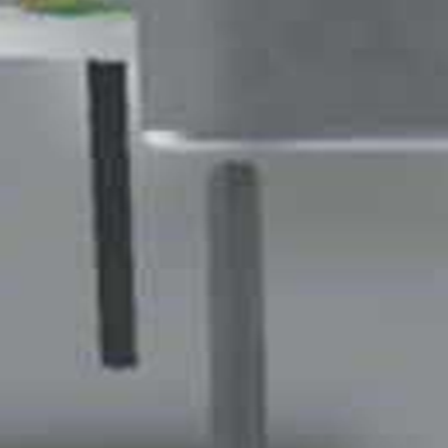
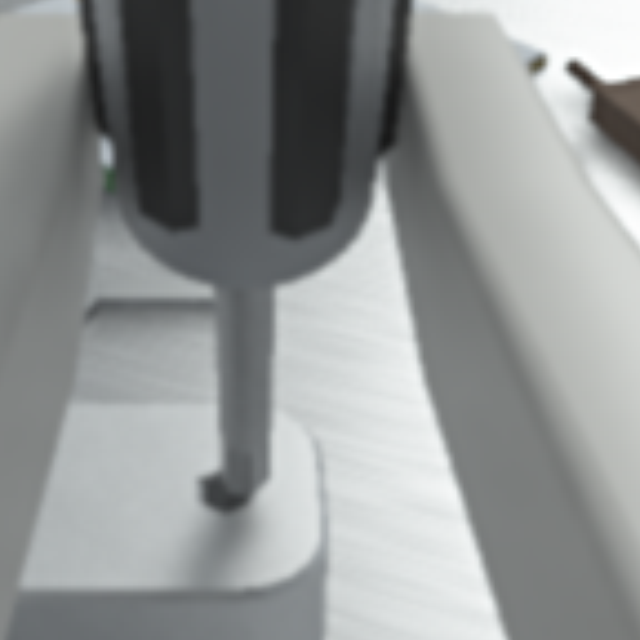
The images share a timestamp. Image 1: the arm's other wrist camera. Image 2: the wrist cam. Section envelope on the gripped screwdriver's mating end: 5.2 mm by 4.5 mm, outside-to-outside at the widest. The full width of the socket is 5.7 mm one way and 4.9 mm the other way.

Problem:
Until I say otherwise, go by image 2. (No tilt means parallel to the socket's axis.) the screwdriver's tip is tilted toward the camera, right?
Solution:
no
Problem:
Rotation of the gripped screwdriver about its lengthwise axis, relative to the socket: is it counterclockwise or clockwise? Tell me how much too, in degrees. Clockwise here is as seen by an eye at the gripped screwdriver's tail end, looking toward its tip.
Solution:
Unclear from this view: probably between 12.0° counterclockwise and 41.0° counterclockwise. I'd look again from closer, or from another side.
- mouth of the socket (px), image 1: [256, 146]
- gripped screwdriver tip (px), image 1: [234, 170]
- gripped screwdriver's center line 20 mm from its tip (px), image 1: [236, 391]
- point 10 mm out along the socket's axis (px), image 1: [256, 264]
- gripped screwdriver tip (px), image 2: [245, 475]
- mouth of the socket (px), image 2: [225, 490]
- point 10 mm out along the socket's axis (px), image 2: [225, 414]
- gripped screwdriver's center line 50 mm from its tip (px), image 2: [245, 182]
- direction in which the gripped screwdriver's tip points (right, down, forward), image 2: [0.01, 0.65, 0.76]
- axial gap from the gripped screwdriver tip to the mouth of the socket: 2.0 mm
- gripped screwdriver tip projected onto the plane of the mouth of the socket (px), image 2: [245, 490]
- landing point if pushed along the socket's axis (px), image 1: [234, 146]
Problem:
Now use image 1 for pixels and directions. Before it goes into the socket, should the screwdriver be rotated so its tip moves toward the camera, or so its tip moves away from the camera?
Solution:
It should be rotated so its tip moves toward the camera.
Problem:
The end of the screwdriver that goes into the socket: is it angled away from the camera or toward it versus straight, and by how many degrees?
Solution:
Away from the camera, 21.6°
